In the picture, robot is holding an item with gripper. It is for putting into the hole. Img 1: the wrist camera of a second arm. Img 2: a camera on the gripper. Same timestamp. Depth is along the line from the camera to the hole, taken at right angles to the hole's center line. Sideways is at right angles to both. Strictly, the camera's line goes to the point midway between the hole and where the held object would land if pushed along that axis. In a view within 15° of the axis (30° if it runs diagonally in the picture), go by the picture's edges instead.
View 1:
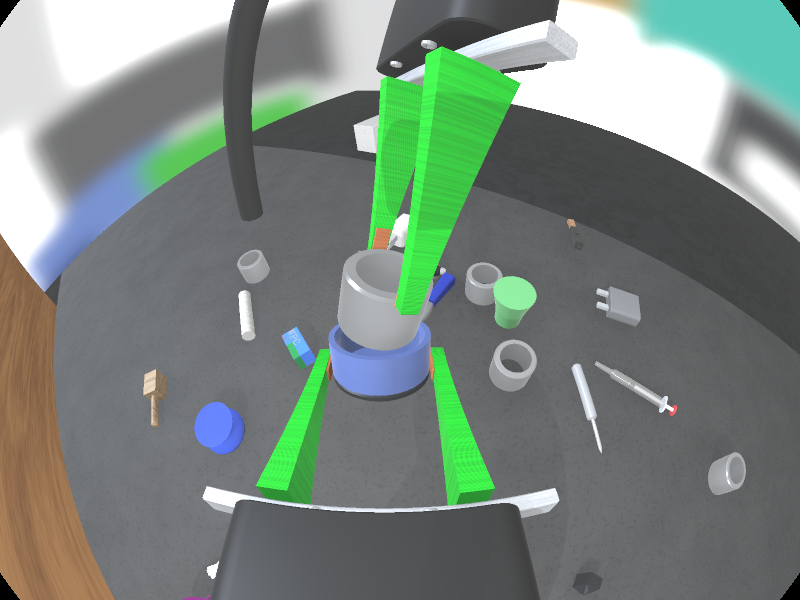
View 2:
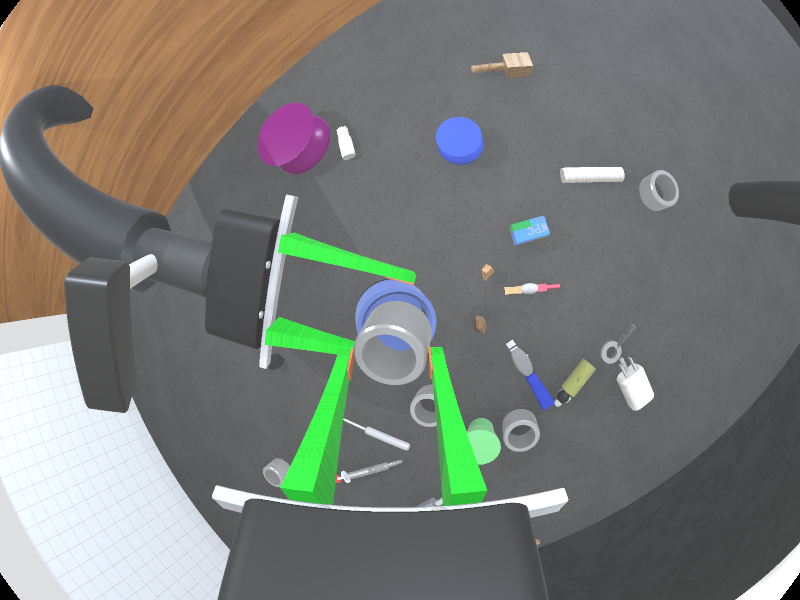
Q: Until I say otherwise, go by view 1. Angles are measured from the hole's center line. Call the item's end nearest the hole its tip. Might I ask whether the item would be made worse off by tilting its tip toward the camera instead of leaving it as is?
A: No
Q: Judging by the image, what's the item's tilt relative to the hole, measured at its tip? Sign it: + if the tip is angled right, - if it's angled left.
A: -11.7°
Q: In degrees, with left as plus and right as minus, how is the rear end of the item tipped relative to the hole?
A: -11.7°
